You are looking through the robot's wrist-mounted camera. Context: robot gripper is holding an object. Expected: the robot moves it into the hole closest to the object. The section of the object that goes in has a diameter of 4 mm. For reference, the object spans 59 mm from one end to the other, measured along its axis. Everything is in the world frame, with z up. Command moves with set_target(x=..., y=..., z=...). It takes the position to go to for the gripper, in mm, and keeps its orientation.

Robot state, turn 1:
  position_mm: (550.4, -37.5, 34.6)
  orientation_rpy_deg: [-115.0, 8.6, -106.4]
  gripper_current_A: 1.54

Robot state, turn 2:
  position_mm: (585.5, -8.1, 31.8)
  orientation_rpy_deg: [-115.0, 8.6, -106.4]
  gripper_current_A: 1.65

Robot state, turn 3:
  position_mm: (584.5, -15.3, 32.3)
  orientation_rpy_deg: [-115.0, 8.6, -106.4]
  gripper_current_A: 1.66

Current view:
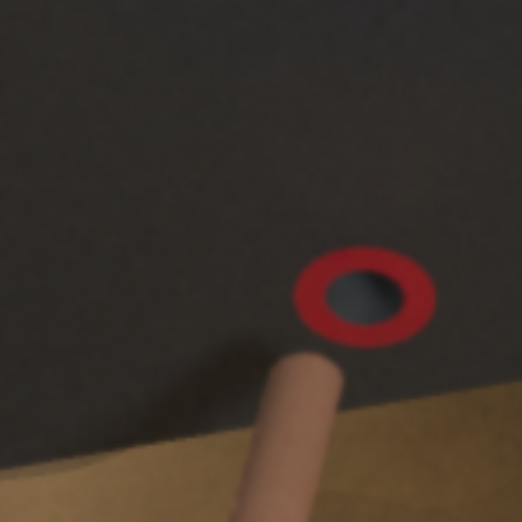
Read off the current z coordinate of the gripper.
32.3
